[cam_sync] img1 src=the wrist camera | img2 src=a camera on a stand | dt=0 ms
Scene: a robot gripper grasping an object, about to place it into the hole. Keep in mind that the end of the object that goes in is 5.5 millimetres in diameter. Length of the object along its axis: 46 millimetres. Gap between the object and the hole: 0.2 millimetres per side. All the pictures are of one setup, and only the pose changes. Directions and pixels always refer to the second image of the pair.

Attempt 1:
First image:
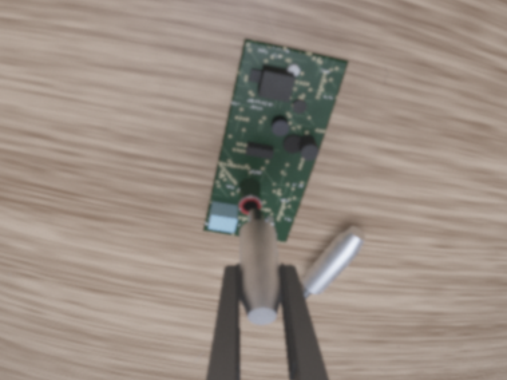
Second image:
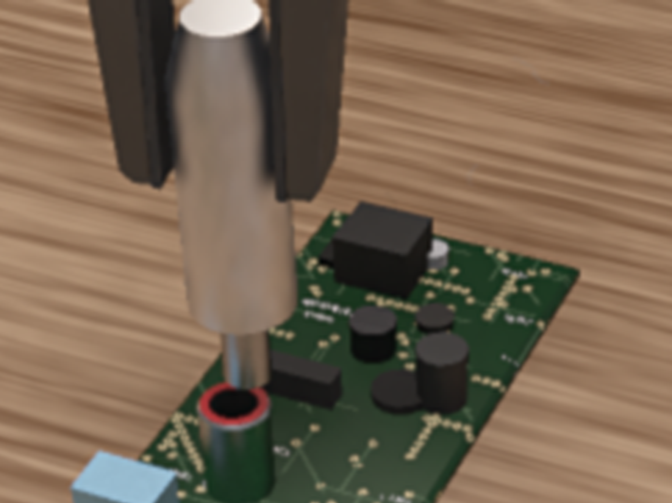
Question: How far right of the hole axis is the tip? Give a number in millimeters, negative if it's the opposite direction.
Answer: 2
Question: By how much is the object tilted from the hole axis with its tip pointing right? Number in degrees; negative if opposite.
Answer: 0
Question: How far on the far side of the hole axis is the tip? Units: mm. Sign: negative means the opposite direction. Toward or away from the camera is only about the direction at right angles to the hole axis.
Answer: -1
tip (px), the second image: [248, 379]
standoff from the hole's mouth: 4 mm

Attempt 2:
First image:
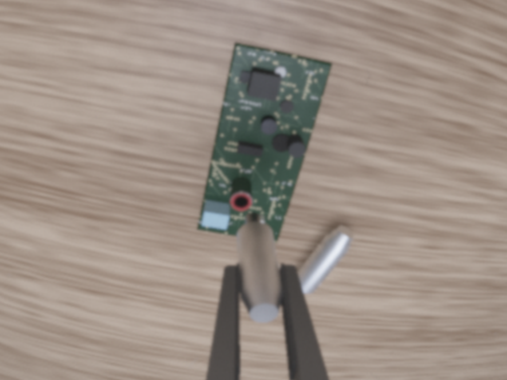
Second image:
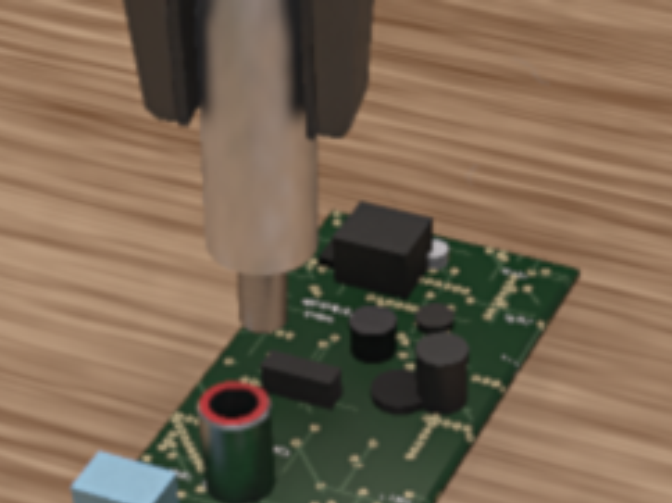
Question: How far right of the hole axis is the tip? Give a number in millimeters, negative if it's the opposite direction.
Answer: 4
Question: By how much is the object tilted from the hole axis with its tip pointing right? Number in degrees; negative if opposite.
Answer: -2
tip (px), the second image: [263, 323]
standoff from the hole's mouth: 11 mm

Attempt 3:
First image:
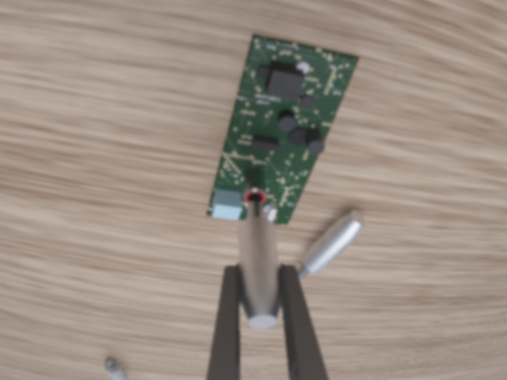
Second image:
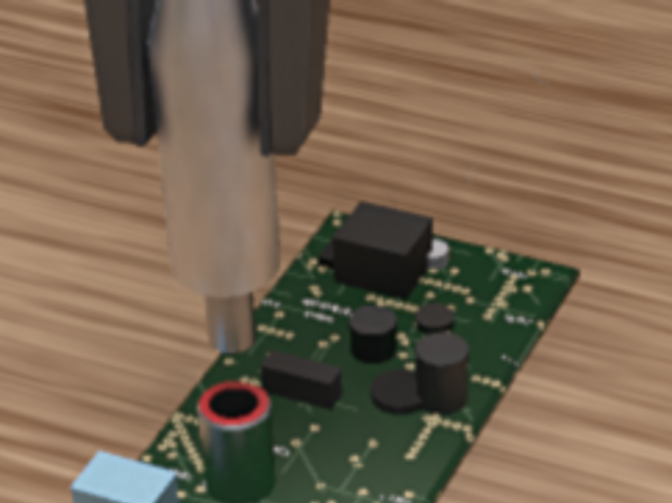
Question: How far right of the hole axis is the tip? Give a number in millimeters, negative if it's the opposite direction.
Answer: 0
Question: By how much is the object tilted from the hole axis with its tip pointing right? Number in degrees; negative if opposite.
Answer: 0
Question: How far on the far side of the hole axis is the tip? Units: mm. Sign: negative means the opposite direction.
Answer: 3
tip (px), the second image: [232, 343]
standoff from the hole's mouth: 6 mm
